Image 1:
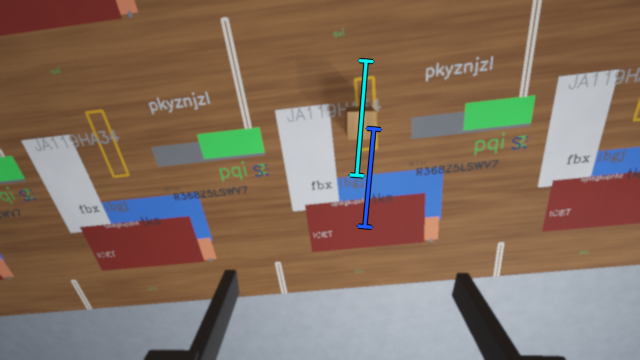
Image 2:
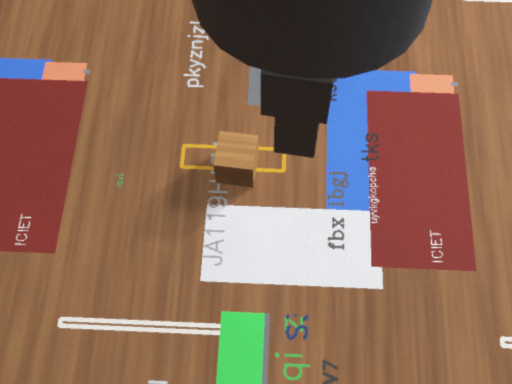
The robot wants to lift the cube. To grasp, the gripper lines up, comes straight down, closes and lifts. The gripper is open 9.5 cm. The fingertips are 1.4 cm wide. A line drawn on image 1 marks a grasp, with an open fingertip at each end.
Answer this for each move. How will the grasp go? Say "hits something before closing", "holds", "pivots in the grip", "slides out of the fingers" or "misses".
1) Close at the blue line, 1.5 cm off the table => hits something before closing
